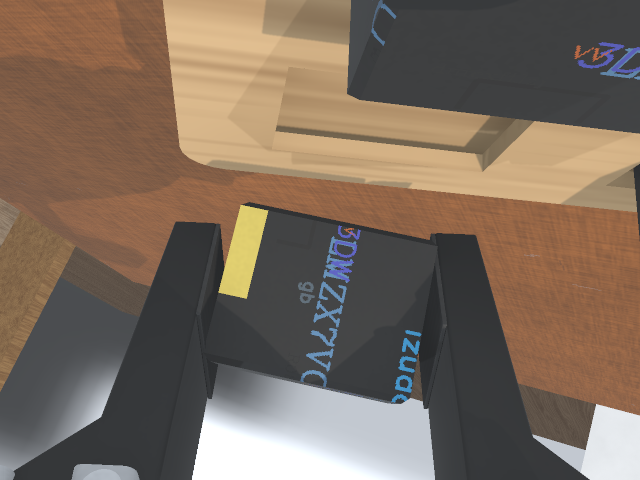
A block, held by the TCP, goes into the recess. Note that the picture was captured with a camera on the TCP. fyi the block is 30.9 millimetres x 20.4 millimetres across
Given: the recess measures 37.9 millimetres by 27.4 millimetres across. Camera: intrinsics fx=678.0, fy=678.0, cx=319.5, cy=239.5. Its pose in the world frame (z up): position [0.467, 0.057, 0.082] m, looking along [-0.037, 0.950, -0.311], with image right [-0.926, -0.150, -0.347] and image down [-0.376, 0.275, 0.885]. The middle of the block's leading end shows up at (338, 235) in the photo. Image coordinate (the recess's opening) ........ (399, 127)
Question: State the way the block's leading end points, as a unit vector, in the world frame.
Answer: [0.15, -0.08, -0.99]
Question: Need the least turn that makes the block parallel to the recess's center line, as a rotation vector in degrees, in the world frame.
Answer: [4, -9, 1]
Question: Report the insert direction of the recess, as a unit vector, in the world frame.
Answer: [0.30, 0.00, -0.95]
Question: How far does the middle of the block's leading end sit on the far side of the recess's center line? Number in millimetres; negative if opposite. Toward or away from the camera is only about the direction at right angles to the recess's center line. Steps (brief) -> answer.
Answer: Leading end at (338, 235), recess at (399, 127)
Gap along the axis ≈ 14.3 mm
Pushed straight in, it lands at (341, 157)
Its miss has a component of 31.2 px to the far side
Scale that way ≈ 2.57 px/mm
Offset = 31.2 / 2.57 = 12.1 mm
Final answer: +12.1
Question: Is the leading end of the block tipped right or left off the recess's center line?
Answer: Right
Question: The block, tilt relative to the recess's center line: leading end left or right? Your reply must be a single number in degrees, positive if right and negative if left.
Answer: +10
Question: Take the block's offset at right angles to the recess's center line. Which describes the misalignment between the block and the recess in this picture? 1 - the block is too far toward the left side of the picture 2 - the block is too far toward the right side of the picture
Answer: 1
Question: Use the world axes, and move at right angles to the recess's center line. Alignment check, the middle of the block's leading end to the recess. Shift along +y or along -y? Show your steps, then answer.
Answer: Move right ≈ 9.4 mm, along [-0.93, -0.20, -0.30]
Move to the far side ≈ -12.2 mm, along [-0.19, 0.98, -0.06]
y: 9.4 × -0.2 + -12.2 × 0.98 = -13.8 mm
Final answer: -y
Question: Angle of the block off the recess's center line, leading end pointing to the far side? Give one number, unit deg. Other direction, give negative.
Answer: -3
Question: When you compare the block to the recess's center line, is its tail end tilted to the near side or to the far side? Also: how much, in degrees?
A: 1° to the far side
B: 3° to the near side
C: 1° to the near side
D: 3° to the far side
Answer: D
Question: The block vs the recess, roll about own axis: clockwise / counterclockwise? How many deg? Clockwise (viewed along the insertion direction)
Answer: Counterclockwise, 8°
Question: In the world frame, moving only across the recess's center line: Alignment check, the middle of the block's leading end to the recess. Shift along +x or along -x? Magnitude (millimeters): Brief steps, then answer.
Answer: Move right ≈ 9.4 mm, along [-0.93, -0.20, -0.30]
Move to the far side ≈ -12.2 mm, along [-0.19, 0.98, -0.06]
x: 9.4 × -0.93 + -12.2 × -0.19 = -6.4 mm
Final answer: -x, 6.4 mm
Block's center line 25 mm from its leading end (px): (305, 383)
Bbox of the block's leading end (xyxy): [249, 201, 431, 264]
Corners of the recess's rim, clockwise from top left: (288, 66), (556, 100), (482, 172), (271, 149)
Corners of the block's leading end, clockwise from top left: (249, 201), (431, 240), (415, 264), (259, 231)
